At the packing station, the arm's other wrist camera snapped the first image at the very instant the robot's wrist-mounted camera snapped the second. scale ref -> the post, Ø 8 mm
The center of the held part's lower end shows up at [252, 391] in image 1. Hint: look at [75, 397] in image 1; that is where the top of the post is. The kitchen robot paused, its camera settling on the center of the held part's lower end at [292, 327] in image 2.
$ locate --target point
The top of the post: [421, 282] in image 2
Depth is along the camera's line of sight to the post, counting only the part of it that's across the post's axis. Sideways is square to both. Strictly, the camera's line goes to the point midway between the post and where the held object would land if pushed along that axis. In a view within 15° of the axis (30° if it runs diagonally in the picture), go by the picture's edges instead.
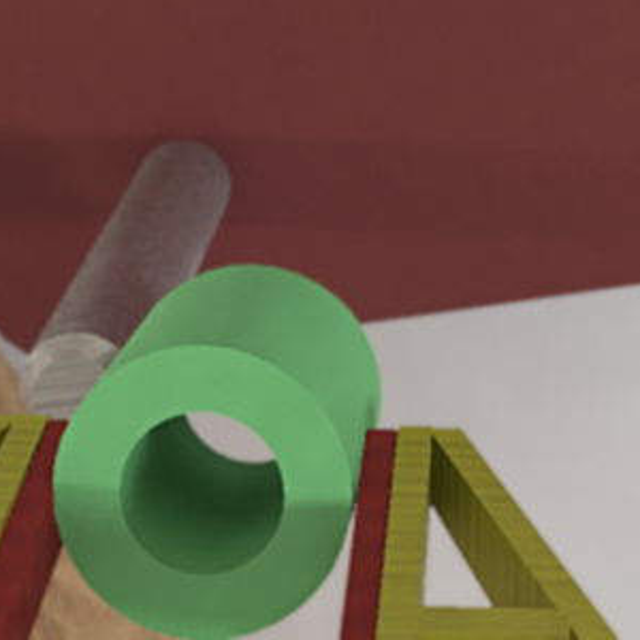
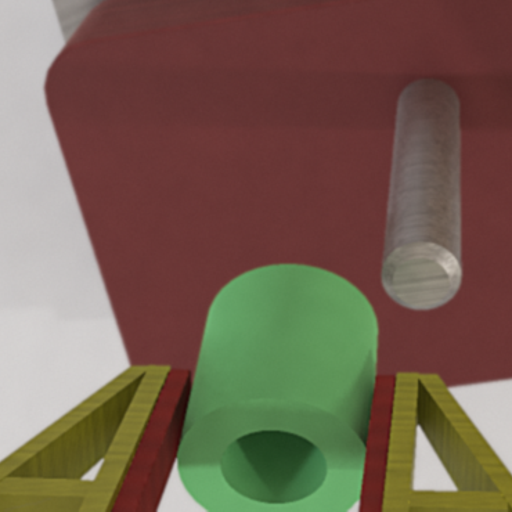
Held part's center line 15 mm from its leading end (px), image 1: [207, 481]
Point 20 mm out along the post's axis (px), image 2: [415, 419]
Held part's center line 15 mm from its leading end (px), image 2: [276, 451]
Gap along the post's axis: 3.9 mm
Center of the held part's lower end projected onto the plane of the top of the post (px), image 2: [297, 303]
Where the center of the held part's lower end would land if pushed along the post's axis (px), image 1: [261, 364]

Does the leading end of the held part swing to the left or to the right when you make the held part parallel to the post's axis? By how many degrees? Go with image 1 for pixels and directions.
Left, 4°

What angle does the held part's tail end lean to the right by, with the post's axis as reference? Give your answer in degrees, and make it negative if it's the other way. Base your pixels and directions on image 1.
-4

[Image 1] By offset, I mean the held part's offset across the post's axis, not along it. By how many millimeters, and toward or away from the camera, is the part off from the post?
7.1 mm toward the camera.

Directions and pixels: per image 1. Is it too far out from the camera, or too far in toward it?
Too far in toward the camera, 7.1 mm.

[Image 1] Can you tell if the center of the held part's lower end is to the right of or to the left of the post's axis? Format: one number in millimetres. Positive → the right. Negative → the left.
+10.4

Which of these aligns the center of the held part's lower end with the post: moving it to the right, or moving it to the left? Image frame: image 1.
Left

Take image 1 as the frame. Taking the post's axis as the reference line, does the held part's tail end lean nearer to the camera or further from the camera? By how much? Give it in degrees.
Nearer, 7°

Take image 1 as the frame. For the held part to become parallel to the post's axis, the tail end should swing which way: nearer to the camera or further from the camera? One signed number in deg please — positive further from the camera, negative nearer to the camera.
+7

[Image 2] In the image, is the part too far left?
Yes
